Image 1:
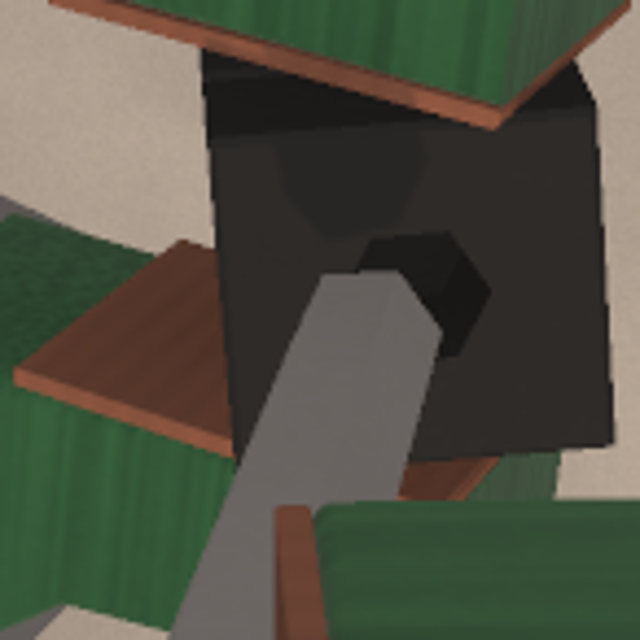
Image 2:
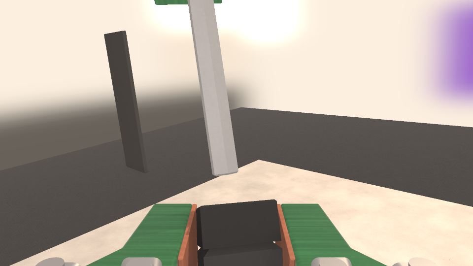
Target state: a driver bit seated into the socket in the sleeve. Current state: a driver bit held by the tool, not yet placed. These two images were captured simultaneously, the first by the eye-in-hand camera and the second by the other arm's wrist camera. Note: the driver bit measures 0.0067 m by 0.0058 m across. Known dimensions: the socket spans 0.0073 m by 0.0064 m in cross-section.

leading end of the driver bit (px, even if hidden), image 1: [367, 332]
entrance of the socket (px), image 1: [414, 297]
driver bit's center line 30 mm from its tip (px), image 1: [277, 594]
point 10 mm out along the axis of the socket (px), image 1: [435, 382]
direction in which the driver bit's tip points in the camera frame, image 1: [0.16, -0.16, 0.97]
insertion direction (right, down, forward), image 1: [-0.02, -0.23, 0.97]
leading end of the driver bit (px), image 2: [225, 174]
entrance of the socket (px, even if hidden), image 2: [232, 204]
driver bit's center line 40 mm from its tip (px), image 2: [202, 13]
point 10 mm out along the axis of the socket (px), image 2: [228, 164]
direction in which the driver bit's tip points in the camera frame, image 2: [0.14, 0.99, -0.04]
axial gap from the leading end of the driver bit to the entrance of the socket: 7.2 mm
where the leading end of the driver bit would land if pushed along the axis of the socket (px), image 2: [228, 204]
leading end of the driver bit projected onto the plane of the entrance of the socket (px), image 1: [356, 274]
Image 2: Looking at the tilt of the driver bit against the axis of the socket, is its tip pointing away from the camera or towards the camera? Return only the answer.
away
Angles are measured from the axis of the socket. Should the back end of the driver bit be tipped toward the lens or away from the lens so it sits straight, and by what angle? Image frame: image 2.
Away from the lens, 11°
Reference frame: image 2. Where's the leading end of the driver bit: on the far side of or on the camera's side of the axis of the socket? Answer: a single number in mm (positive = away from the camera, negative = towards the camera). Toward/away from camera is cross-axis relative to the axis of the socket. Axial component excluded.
-2.9
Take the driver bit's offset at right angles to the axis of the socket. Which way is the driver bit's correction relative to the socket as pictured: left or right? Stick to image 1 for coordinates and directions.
Right
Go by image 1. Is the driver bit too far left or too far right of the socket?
left
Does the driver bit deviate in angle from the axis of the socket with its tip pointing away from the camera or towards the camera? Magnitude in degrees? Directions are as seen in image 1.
away, 6 degrees
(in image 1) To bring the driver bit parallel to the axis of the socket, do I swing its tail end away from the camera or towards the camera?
away
